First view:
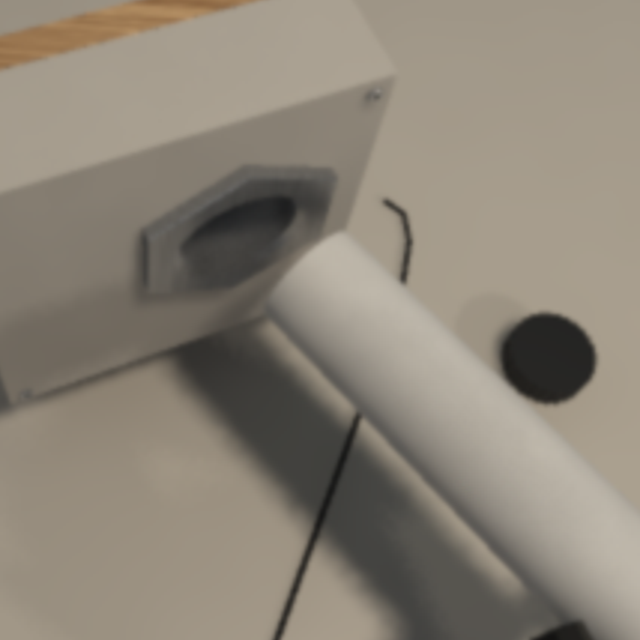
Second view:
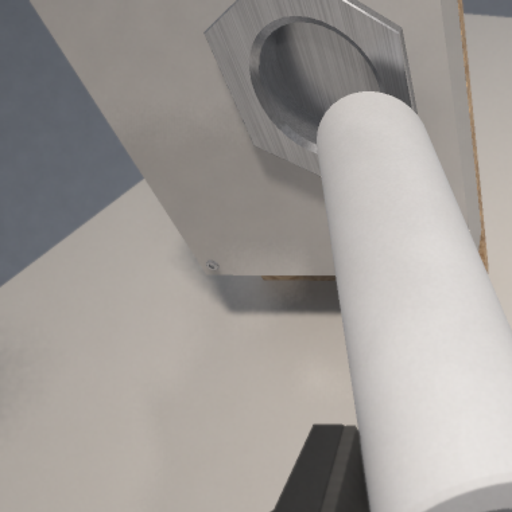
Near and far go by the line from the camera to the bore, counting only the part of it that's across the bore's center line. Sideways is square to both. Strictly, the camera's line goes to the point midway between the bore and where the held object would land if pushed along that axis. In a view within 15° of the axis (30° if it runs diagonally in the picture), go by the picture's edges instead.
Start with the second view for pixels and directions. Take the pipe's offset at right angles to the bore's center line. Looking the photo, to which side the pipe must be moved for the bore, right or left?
Left

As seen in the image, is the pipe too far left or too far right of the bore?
Too far right

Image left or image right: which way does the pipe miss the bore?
Image right

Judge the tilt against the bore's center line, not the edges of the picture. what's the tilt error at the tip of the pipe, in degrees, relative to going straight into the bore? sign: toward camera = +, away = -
-13°

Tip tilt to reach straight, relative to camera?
13° toward the camera.

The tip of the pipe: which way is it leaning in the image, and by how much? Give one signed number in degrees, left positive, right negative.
15°
